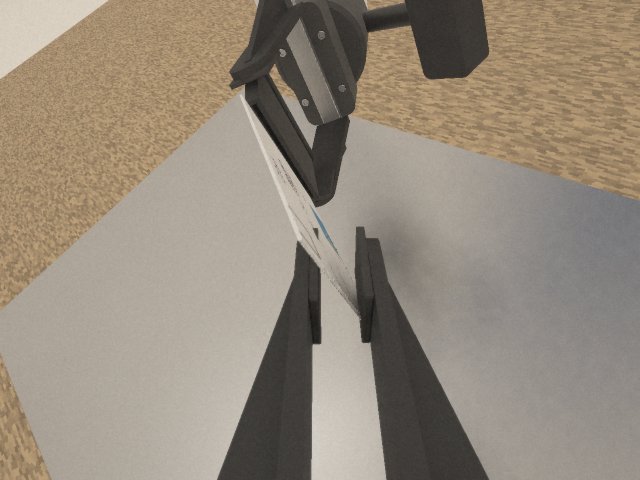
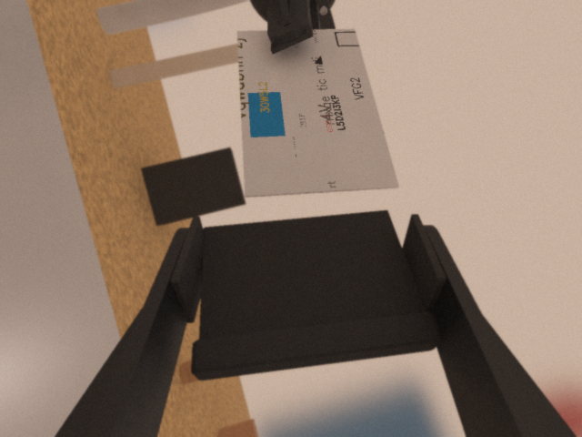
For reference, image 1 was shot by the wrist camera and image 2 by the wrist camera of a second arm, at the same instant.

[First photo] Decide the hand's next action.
Swing the held plastic card's tail end 10° to the left and 5° away from the viewer, pivoting on its tip. Move the held plastic card 3.1 mm to the right and 10.1 mm away from the viewer. Then guide it straight in.

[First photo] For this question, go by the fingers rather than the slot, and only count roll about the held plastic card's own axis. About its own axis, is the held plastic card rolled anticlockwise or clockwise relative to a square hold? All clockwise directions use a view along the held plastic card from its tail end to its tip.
anticlockwise
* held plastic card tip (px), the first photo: [278, 151]
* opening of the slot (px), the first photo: [286, 157]
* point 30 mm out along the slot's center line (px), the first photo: [291, 198]
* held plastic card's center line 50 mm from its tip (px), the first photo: [312, 221]
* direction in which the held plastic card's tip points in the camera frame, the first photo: [-0.29, -0.62, 0.73]
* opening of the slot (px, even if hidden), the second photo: [297, 223]
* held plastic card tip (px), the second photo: [323, 192]
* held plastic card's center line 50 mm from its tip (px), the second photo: [306, 87]
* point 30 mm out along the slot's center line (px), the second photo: [287, 160]
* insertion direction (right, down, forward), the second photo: [0.12, 0.79, -0.60]
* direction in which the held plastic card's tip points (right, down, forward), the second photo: [0.10, 0.89, -0.43]
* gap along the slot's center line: 11.3 mm
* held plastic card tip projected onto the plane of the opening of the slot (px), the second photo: [329, 218]
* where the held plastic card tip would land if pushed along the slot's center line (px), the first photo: [277, 137]

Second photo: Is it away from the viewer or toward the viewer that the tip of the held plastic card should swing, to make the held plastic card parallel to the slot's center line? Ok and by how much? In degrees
toward, 11°

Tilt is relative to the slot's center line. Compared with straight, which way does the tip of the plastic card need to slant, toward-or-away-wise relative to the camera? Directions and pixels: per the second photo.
Toward the camera

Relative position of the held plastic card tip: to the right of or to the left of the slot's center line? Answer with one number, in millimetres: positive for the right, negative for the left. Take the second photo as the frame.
10.6
